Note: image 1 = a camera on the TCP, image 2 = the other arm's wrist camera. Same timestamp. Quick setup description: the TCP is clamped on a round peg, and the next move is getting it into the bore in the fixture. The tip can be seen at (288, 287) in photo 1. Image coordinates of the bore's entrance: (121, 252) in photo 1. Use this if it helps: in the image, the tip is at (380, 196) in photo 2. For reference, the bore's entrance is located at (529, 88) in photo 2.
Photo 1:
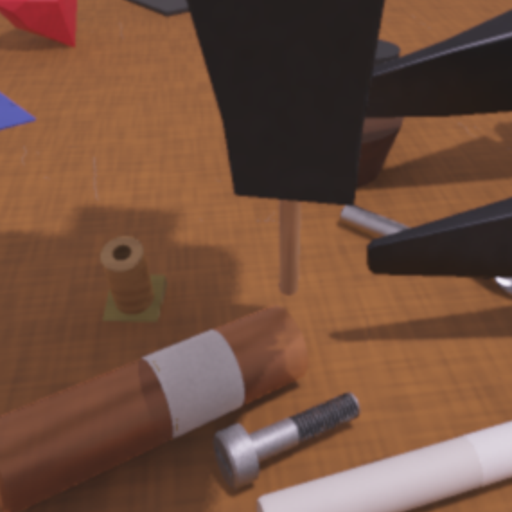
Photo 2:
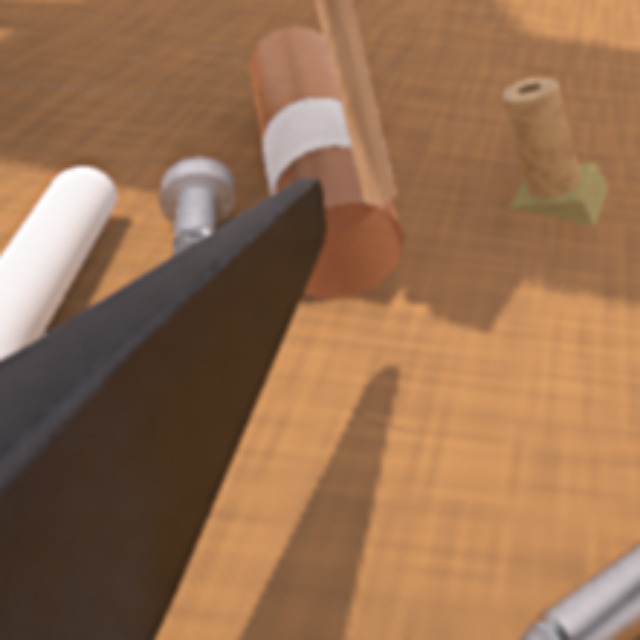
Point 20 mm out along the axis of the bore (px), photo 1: (107, 201)
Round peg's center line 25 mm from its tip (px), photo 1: (290, 214)
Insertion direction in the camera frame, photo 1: [-0.01, 0.68, 0.73]
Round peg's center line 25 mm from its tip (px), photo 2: (342, 38)
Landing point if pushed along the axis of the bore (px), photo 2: (385, 212)
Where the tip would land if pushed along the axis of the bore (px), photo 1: (288, 294)
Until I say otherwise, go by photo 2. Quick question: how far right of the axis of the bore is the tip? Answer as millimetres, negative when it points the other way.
-28.3
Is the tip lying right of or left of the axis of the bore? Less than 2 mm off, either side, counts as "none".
Left
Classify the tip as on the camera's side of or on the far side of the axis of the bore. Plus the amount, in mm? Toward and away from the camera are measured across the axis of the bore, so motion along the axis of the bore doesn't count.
Camera's side, 33.2 mm
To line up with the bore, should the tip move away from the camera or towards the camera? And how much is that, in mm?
Away, 33.2 mm
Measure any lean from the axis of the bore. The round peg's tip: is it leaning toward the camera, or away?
away
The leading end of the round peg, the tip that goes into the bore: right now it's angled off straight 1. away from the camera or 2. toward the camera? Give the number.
1
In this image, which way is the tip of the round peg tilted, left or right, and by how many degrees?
Left, 4.7 degrees
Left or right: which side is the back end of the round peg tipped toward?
Right
